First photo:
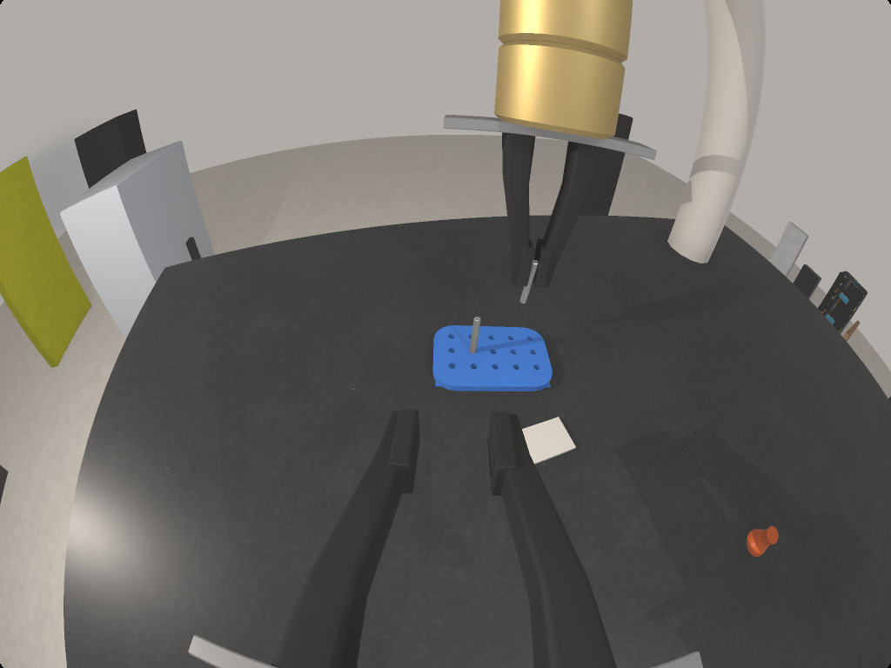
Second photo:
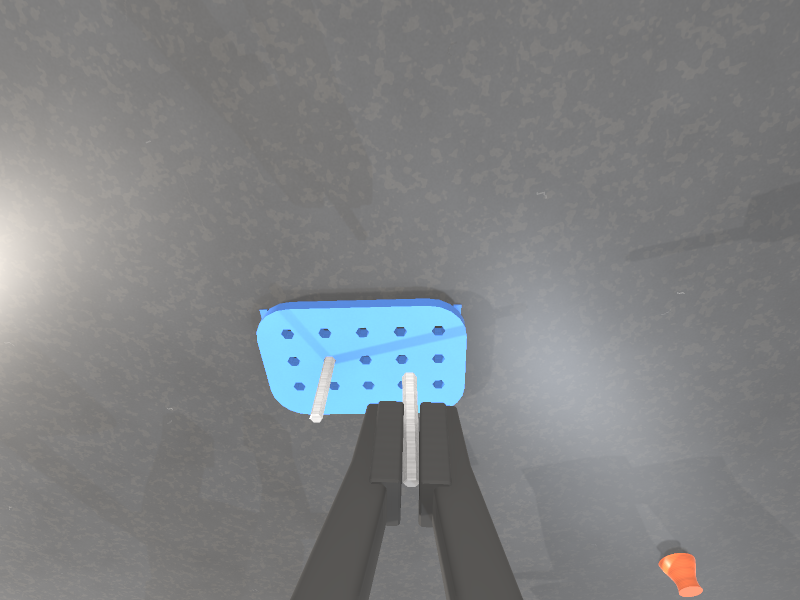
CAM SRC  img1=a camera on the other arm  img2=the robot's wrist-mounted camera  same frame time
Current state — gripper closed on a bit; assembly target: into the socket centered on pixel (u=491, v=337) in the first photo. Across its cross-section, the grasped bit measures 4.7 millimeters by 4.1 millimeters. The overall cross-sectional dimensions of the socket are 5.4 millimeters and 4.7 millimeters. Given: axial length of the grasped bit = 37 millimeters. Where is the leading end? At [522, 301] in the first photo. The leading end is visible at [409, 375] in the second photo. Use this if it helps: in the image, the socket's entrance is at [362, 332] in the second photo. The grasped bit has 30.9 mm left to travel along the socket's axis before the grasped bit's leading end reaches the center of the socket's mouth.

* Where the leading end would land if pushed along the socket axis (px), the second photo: [410, 320]
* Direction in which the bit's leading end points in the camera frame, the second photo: [0.00, -0.64, 0.76]
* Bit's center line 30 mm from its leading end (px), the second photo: [411, 460]
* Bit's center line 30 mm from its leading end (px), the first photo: [532, 269]
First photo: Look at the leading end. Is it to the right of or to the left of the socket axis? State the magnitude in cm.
Right, 1.66 cm
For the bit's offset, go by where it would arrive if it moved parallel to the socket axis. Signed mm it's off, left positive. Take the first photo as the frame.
-16.6 mm
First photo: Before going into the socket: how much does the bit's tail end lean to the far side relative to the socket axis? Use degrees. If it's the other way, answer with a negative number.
-6
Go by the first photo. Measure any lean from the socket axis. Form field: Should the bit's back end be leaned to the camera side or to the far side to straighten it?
The back end should be leaned 6° to the far side.
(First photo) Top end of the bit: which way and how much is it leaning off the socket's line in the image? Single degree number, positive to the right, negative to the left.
3°
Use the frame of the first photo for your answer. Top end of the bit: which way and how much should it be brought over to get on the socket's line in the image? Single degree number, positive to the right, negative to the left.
-3°
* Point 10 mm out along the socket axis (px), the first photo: [493, 327]
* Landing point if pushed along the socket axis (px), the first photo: [515, 333]
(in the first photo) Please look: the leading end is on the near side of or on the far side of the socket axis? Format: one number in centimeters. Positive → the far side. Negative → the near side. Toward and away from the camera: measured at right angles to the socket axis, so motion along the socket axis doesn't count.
1.03
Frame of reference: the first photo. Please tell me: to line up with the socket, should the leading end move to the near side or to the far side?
Near side
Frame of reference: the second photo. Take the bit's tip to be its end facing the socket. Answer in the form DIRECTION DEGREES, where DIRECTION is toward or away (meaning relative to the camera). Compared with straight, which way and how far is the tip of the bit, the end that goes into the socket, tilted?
toward 7
